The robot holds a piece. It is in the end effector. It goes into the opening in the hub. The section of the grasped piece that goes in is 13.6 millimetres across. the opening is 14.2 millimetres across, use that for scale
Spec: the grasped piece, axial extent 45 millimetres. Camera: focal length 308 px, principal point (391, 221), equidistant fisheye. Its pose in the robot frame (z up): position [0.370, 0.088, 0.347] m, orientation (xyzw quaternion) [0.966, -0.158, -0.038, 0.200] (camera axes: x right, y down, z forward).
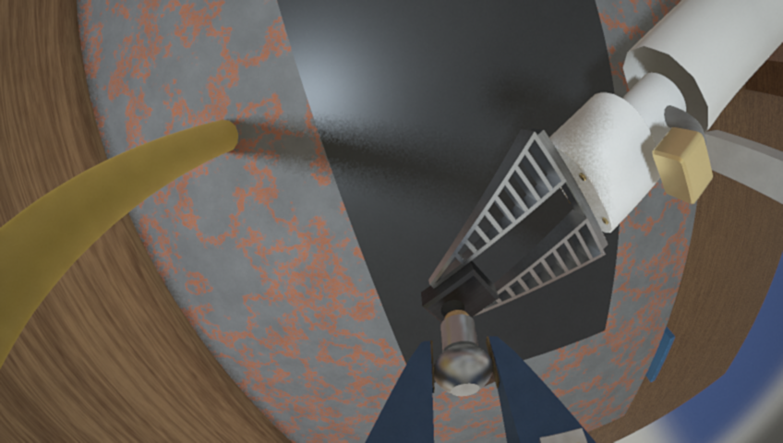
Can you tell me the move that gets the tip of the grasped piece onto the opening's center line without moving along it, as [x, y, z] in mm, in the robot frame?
[-1.2, -1.4, 0.0]
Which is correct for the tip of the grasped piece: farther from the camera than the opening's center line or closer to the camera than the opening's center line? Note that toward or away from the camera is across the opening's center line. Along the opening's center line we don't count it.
Closer
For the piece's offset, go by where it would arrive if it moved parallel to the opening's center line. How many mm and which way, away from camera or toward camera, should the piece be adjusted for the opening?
1.5 mm away from the camera.
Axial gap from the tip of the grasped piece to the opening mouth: 9.4 mm
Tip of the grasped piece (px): (456, 317)
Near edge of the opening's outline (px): (450, 300)
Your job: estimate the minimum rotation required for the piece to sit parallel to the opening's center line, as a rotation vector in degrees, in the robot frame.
[-9, 5, 0]
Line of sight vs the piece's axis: 51°
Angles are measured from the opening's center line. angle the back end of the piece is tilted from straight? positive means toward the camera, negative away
-9°
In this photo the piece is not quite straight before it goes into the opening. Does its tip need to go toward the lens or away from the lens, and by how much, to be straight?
Away from the lens, 9°
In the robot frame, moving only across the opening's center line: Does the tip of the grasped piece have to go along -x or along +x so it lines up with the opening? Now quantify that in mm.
1.2 mm -x
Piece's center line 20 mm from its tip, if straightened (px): (462, 342)
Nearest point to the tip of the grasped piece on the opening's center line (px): (455, 319)
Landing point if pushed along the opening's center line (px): (454, 307)
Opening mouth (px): (452, 309)
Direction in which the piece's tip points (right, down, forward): [0.05, -0.54, 0.84]
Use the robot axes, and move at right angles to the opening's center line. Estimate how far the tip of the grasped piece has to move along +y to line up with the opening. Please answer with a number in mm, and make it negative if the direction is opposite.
-1.4
